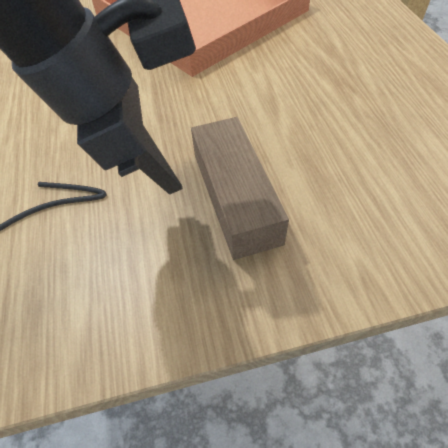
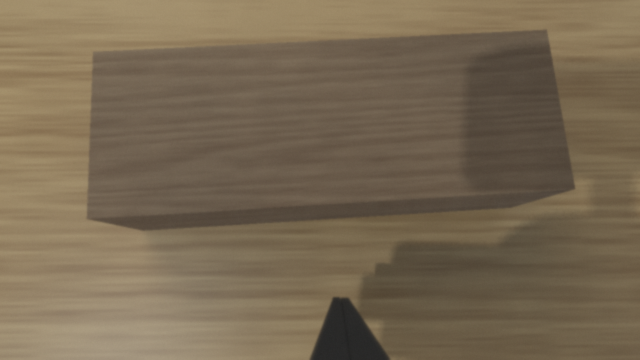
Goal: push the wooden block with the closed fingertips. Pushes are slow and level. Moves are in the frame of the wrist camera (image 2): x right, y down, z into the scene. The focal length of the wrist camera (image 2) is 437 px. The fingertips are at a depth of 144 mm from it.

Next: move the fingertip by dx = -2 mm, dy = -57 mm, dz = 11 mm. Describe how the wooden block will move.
It slides along with almost no turn.
